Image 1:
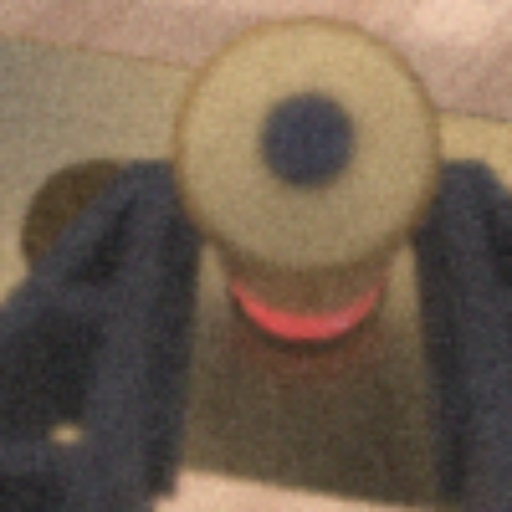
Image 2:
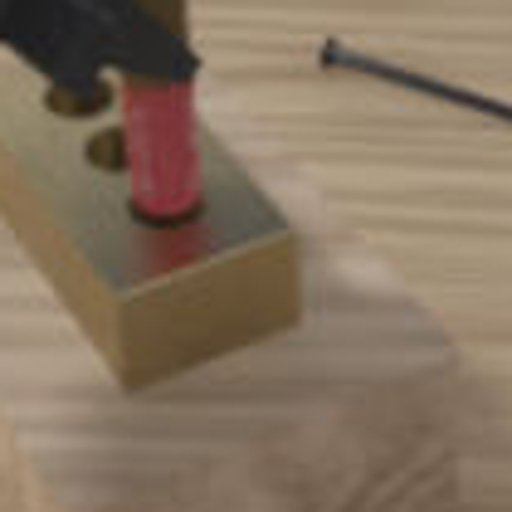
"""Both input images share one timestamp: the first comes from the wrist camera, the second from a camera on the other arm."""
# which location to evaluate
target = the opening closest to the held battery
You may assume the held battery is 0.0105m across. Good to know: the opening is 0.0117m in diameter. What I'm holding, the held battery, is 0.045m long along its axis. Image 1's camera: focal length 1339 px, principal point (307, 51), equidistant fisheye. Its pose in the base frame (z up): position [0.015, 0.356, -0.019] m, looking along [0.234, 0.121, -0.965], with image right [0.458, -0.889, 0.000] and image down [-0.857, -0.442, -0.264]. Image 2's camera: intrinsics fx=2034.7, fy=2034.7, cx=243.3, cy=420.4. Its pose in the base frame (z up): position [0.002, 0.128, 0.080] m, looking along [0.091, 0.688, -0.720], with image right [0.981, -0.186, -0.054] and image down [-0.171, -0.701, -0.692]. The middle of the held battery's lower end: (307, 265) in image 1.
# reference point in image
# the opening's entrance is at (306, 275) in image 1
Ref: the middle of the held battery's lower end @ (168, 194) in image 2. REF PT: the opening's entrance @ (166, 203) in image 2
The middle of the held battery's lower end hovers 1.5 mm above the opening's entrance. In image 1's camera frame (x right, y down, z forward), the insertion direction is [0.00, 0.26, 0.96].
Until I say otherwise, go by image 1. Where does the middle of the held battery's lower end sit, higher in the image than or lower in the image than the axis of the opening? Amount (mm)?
1 mm higher
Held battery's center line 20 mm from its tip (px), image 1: (307, 227)
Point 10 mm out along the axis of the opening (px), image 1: (306, 260)
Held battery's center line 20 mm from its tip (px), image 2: (157, 84)
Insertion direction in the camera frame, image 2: [0.05, 0.69, 0.72]
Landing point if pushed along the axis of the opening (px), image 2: (169, 201)
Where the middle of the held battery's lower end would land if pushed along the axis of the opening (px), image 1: (307, 267)
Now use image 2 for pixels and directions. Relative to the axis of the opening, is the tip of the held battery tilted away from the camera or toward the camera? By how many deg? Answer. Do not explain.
0°
